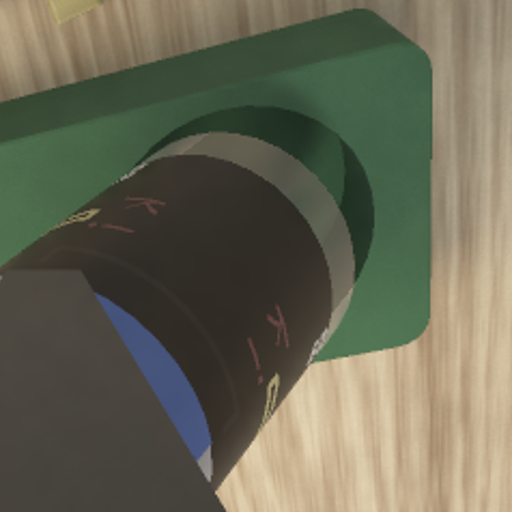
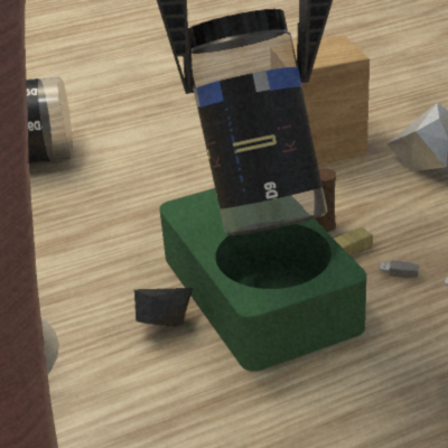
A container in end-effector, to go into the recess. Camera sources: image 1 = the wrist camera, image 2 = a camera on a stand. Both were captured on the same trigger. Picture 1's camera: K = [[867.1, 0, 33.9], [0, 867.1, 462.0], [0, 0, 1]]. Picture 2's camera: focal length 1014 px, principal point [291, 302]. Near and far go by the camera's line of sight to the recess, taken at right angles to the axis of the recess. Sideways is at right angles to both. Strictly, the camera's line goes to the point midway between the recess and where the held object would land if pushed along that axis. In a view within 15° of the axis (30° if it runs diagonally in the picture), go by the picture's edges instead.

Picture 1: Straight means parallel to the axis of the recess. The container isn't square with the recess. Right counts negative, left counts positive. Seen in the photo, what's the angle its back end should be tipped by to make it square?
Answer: -30.4°
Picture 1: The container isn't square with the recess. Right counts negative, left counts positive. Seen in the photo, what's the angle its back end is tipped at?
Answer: 30.4°
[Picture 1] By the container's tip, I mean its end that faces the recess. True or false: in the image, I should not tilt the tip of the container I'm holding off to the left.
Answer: False
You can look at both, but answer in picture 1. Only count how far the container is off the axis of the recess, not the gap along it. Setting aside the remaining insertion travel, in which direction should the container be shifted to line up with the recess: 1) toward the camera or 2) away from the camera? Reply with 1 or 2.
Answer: 2
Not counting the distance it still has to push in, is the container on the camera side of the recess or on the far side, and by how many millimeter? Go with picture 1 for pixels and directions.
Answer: On the camera side, 5.3 mm.
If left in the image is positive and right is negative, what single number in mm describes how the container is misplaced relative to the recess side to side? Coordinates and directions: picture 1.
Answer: +3.0 mm
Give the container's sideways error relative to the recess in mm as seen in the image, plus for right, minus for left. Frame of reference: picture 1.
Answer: -3.0 mm
